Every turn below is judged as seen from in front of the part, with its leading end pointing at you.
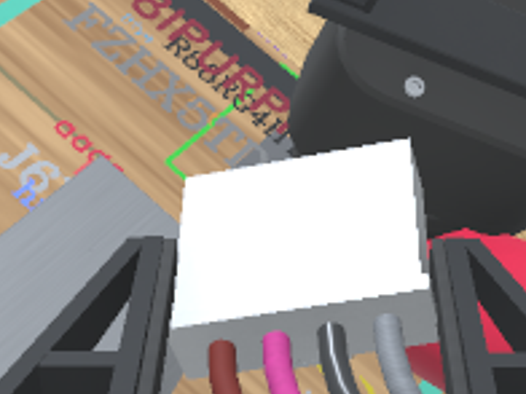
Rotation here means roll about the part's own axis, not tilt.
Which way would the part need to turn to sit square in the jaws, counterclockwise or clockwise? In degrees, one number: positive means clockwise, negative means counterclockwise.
-14

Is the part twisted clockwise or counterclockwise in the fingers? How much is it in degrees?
Clockwise, 14°
